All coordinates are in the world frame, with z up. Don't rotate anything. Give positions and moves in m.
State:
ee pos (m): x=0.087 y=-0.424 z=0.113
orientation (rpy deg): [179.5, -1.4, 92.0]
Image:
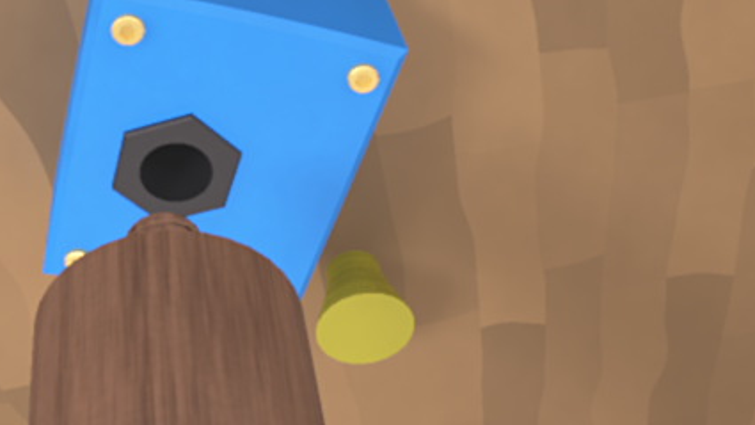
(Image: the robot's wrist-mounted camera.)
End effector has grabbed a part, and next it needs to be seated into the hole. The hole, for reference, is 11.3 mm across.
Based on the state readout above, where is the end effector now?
x=0.087 y=-0.424 z=0.113
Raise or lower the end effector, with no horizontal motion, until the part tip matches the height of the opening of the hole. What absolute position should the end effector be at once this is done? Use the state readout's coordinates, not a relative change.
x=0.087 y=-0.424 z=0.085
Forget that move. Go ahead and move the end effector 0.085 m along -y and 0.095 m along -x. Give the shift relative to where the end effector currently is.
x=-0.095 y=-0.085 z=0.000
